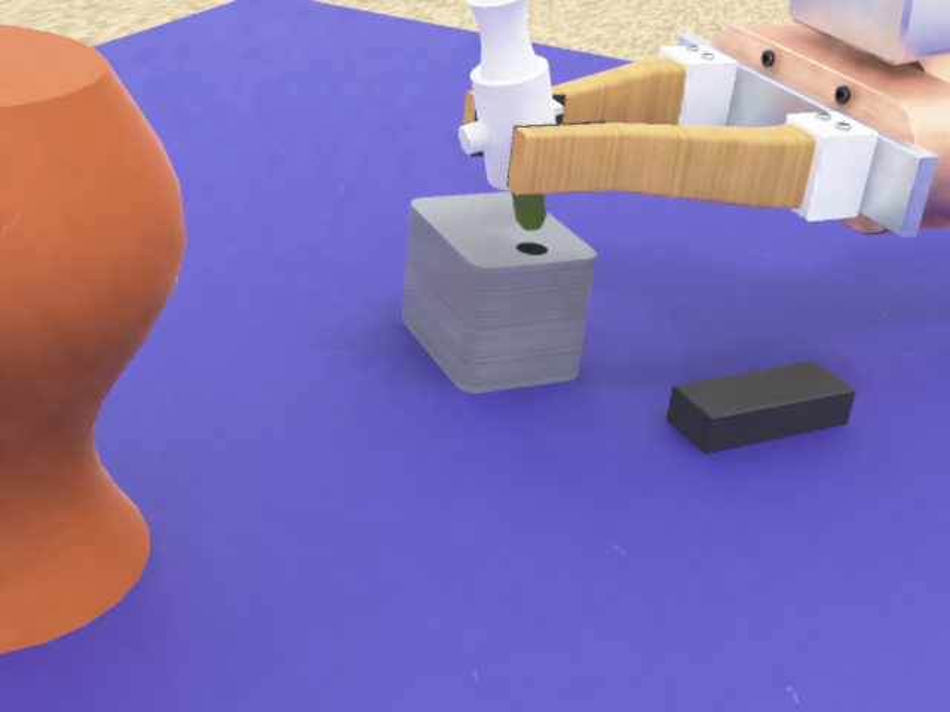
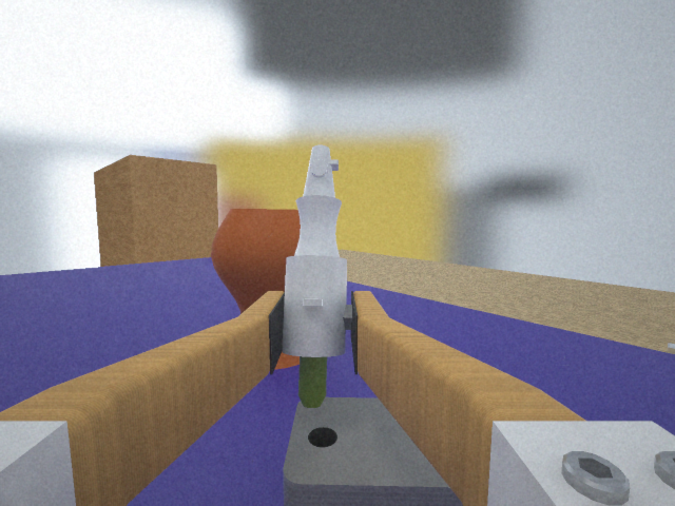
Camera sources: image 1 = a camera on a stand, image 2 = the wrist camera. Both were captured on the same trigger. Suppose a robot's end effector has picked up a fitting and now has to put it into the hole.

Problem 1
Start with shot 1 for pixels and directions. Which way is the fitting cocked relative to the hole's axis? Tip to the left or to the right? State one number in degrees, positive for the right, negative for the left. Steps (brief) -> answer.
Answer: Tip at [532, 226]
50 mm back along its center line: [505, 47]
If it were straight, that would be at [555, 40]
The difference has a component of 48.2 px to the left
At about 4.03 px/mm, that's 48.2 / 4.03 = 12.0 mm
Its tail end leans asin(12.0 / 50) = 14° that way, so its tip points to the right
Answer: +14
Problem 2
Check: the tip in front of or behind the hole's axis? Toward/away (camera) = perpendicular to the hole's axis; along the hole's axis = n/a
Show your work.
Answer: Shot 1: tip at [532, 226], hole at [531, 248]
Shot 2: tip at [311, 405], hole at [322, 436]
Let g be the gap along the axis, d the offset away from shot 1's camera, and s the offset to the right in shot 1
s ≈ -0.6 mm
In shot 1 it looks 6.0 mm out along the axis: 0.92 g + 0.38 d = 6.0
In shot 2 it looks -3.4 mm across the axis (right is positive): 0.85 d - 0.53 s = -3.4
Solving: g = 8.3 mm, d = -4.4 mm
Answer: In front
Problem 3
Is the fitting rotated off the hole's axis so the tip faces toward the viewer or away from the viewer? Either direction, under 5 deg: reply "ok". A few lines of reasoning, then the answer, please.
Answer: If it were straight, the fitting would be seen about 69° from end-on
It's seen about 62° from end-on
Its tail end leans 69 - 62 = 7° toward the viewer, so its tip points away from the viewer
Answer: Away
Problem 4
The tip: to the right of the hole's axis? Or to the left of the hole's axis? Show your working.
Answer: Tip at [532, 226], hole at [531, 248]
Gap along the axis ≈ 8.3 mm
Pushed straight in, it lands at [529, 254]
Its miss has a component of 2.2 px to the left
Scale that way ≈ 3.68 px/mm
Offset = 2.2 / 3.68 = 0.6 mm
Answer: Left
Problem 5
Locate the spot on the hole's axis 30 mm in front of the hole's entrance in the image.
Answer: [545, 143]
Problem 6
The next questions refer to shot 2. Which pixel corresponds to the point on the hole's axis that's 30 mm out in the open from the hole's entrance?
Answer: [323, 339]
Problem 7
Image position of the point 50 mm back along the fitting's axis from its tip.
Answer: [317, 242]
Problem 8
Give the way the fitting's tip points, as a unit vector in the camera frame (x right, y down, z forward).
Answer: [-0.03, 0.99, -0.15]
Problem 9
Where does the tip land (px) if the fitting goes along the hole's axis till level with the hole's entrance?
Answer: [311, 430]
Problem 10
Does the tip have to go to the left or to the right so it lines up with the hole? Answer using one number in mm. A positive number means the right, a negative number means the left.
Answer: +3.3
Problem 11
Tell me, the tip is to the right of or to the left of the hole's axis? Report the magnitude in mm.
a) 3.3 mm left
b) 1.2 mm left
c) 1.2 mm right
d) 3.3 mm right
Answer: a
